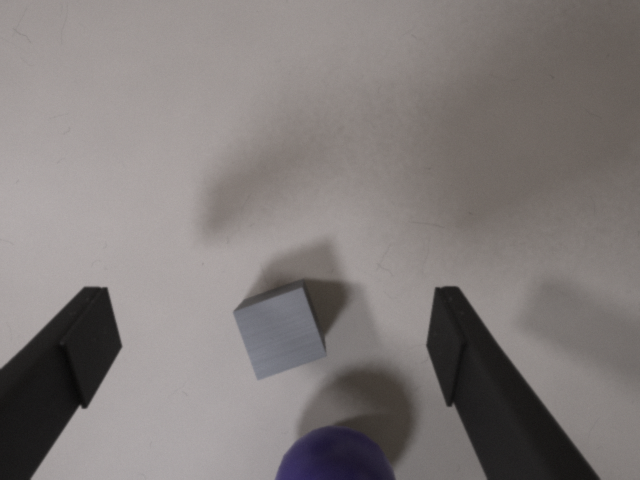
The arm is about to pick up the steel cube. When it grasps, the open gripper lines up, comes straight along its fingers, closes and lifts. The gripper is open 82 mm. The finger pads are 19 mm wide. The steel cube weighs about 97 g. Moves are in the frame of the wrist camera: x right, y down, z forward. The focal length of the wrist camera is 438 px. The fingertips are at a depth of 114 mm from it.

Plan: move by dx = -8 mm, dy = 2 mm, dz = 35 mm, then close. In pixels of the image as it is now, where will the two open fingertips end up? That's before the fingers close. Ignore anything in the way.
[140, 304] and [380, 304]

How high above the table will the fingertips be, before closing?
11 mm

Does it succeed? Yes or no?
Yes

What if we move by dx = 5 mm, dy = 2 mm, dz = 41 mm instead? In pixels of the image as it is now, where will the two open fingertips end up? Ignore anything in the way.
[185, 302] and [416, 302]

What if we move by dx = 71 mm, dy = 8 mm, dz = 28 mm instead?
[376, 327] and [625, 326]

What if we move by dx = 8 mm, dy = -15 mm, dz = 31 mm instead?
[184, 254] and [432, 255]

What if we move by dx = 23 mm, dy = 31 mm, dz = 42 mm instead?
[235, 382] and [464, 381]
